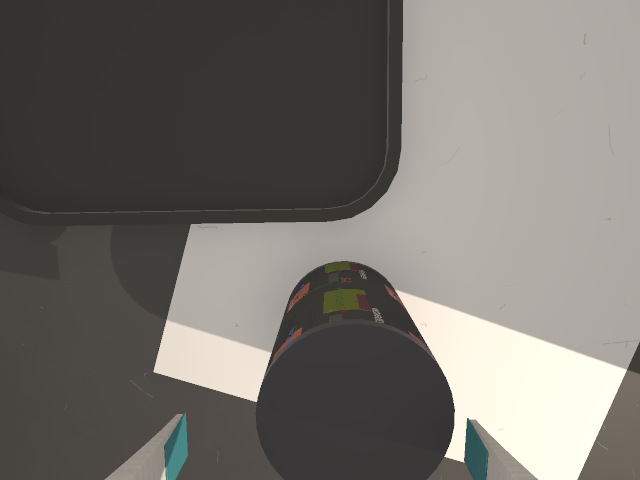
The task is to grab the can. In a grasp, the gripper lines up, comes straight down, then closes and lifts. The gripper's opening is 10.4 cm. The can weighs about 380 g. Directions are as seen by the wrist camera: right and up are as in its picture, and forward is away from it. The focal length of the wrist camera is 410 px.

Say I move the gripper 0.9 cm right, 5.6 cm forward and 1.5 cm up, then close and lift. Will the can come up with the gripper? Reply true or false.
true

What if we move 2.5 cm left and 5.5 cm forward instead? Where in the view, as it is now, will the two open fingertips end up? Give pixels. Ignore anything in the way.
(172, 383) and (377, 386)

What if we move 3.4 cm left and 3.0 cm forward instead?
(133, 402) and (365, 406)

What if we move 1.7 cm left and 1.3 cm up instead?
(141, 400) and (419, 405)

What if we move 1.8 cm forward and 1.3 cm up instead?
(200, 383) and (450, 388)

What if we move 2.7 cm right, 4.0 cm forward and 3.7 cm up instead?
(272, 316) and (493, 319)

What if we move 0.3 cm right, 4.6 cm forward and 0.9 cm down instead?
(224, 407) and (438, 411)

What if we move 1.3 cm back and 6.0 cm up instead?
(174, 276) and (478, 280)

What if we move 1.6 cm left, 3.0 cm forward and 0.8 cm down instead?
(172, 420) and (405, 425)
